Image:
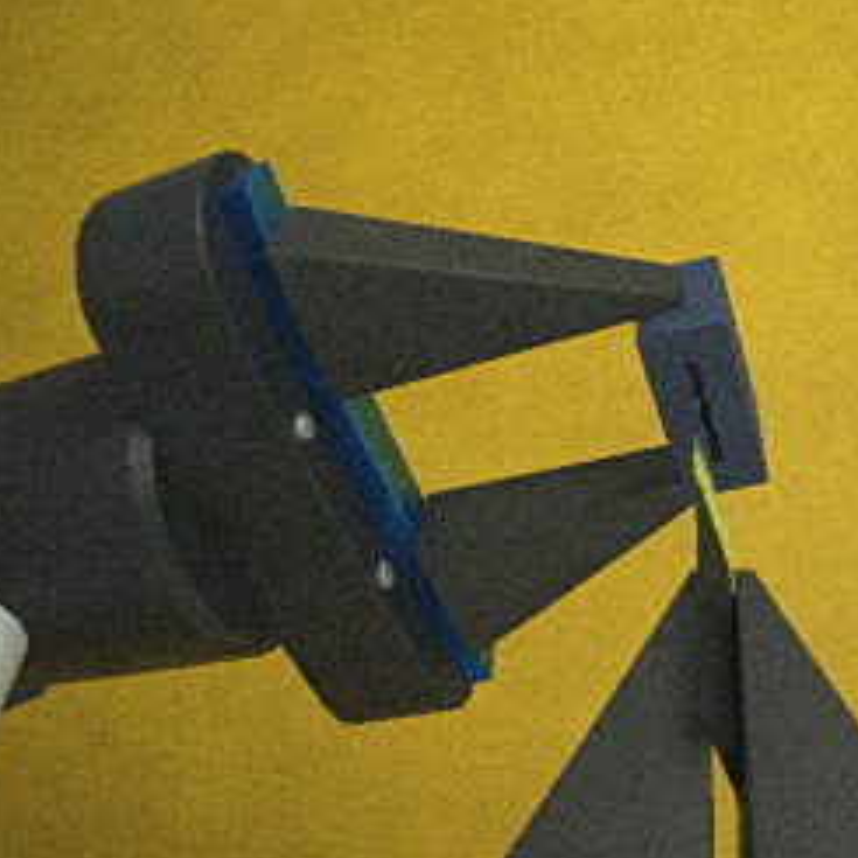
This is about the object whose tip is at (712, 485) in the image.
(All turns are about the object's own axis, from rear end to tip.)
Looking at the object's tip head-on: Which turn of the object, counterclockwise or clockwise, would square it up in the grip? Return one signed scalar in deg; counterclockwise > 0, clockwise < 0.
17
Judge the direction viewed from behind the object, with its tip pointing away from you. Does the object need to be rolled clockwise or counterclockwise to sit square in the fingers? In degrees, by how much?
Clockwise, 17°
